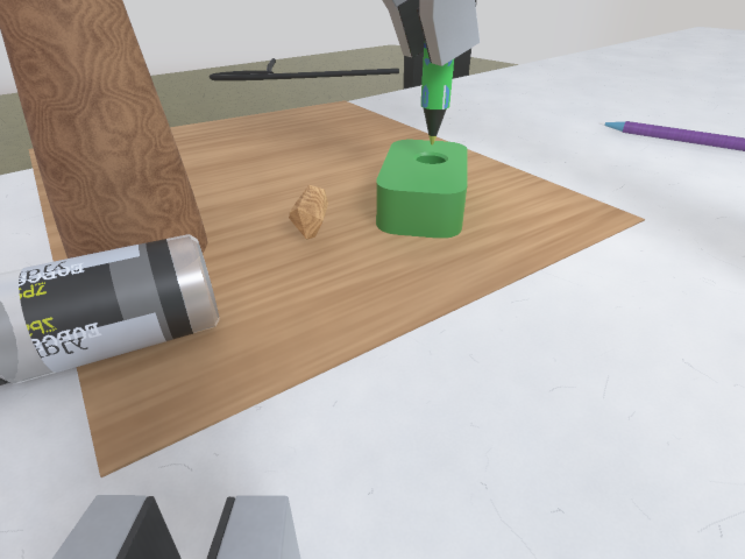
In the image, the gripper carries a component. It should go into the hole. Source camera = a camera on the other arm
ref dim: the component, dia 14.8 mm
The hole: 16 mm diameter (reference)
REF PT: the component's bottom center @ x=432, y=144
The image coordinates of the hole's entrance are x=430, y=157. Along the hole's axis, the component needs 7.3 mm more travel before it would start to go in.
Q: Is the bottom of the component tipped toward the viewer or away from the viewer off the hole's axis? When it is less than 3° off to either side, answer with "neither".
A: neither

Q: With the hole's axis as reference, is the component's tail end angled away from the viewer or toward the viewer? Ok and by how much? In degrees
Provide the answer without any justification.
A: 0°

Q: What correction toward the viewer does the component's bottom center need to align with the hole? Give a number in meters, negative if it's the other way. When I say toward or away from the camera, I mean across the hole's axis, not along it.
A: 0.000

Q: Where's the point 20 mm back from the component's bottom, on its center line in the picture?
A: x=435, y=105

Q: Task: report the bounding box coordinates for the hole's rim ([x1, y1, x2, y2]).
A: [416, 152, 445, 163]

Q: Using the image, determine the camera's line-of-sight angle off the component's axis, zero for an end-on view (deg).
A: 72

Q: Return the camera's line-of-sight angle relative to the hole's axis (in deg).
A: 71

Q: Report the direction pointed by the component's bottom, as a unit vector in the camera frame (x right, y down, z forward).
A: [-0.02, 0.83, 0.56]

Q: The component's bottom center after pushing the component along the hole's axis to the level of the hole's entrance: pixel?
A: x=431, y=157

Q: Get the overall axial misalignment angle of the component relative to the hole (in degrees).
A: 0
